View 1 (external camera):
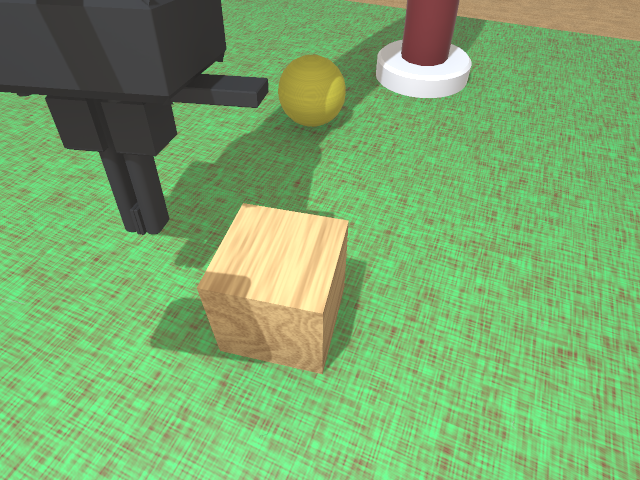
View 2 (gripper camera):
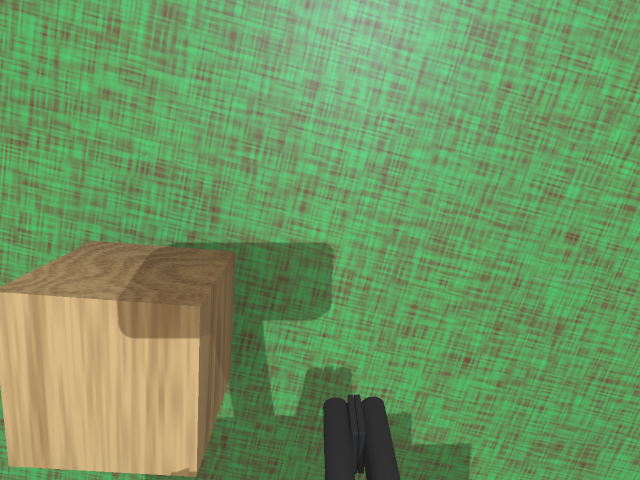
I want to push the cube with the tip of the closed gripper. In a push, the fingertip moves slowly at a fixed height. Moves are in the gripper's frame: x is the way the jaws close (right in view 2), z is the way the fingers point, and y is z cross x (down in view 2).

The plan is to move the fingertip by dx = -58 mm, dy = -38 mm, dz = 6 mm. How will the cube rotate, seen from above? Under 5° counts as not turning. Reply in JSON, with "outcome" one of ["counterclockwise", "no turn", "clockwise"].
{"outcome": "counterclockwise"}

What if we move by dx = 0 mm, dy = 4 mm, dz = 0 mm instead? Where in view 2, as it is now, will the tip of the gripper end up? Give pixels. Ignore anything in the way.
(352, 424)

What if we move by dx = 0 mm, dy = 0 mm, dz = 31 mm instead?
(345, 350)

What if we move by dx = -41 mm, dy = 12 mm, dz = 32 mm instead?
(237, 376)
